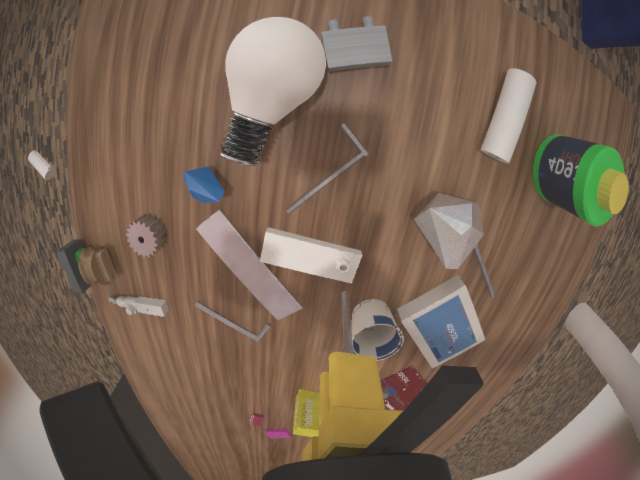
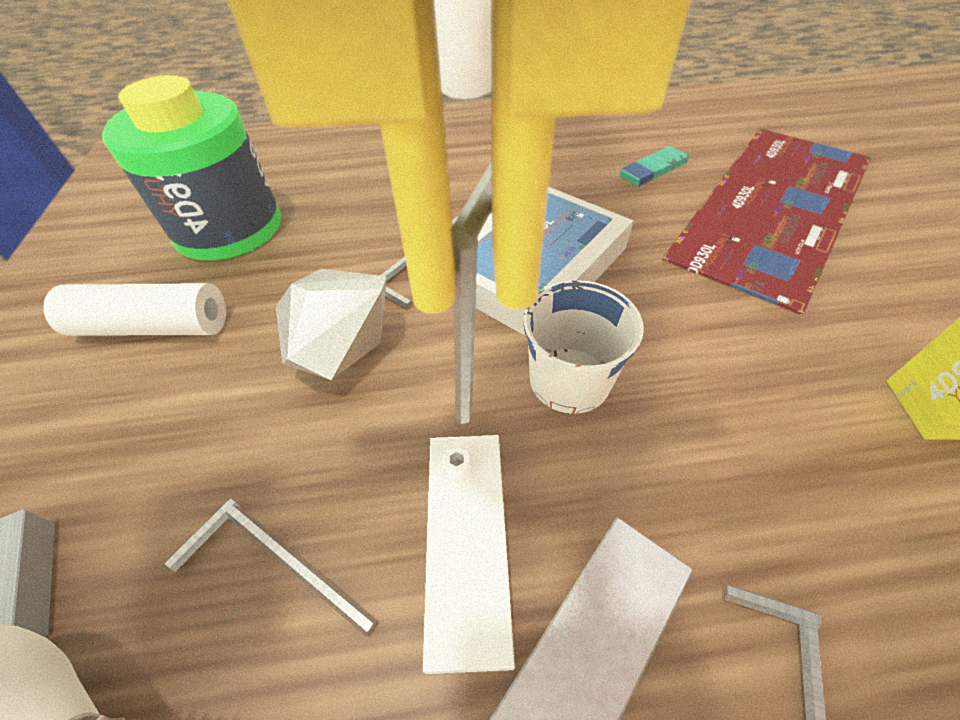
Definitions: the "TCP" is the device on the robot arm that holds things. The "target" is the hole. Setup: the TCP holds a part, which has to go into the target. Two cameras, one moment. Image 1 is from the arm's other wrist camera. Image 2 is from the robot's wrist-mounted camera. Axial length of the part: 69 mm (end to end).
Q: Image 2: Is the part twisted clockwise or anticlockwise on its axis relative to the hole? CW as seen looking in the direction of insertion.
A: Clockwise
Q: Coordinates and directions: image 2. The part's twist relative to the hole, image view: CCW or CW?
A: CW
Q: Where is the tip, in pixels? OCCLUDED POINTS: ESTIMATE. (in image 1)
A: (344, 293)
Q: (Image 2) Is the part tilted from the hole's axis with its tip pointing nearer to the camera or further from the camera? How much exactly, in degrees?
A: 1 deg further
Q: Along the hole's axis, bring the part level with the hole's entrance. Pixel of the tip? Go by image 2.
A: (467, 456)
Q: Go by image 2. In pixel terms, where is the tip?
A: (463, 417)
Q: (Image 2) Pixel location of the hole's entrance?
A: (456, 459)
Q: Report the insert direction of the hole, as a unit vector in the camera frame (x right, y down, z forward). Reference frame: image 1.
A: [0.01, -0.42, 0.91]
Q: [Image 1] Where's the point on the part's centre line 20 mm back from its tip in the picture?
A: (346, 314)
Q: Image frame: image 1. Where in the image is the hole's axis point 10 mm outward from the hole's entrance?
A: (344, 275)
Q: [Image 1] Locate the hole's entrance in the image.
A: (343, 267)
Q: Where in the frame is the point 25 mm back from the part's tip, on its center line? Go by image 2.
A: (464, 367)
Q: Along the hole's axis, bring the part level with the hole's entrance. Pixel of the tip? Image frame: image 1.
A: (342, 272)
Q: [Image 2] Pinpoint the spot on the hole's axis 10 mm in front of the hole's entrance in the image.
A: (454, 445)
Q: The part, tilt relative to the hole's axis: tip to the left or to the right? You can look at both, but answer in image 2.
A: Left
